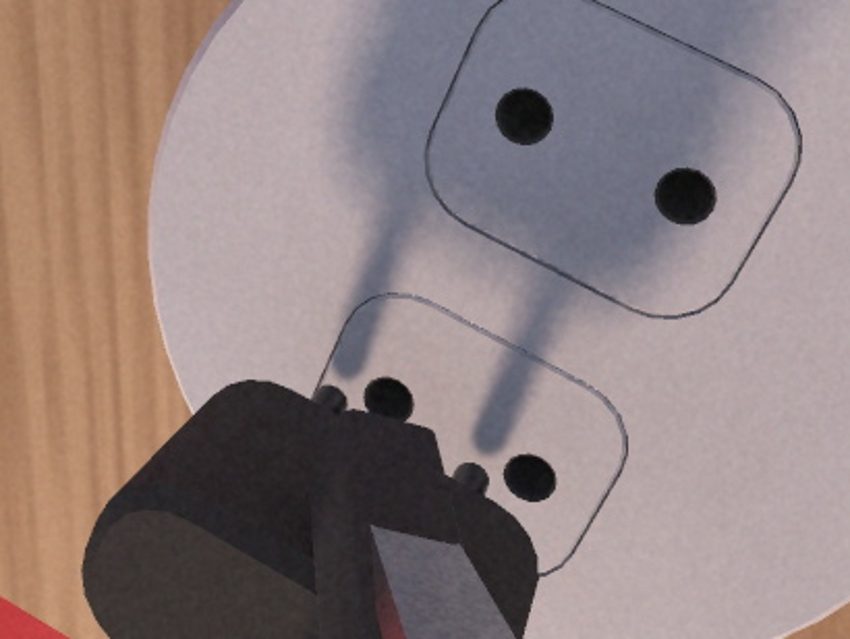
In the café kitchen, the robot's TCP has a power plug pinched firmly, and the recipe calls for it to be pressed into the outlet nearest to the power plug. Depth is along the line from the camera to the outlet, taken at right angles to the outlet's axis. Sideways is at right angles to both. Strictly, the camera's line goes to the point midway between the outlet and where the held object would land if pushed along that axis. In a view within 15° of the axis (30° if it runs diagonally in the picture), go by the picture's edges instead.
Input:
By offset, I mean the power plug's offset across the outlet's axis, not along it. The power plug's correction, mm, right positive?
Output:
6.1 mm
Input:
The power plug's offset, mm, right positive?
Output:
-6.1 mm
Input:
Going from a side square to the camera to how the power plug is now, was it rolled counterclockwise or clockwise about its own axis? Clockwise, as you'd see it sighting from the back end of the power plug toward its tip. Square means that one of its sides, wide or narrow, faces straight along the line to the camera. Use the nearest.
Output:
Counterclockwise
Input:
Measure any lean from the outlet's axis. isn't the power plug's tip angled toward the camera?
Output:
no
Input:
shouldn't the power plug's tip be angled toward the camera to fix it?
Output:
yes
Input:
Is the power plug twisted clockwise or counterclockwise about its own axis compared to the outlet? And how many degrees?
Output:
0 deg
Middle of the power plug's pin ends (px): (401, 438)
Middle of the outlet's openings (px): (458, 439)
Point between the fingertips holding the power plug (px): (313, 577)
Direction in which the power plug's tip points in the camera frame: [0.26, -0.23, 0.94]
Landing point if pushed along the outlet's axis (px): (406, 429)
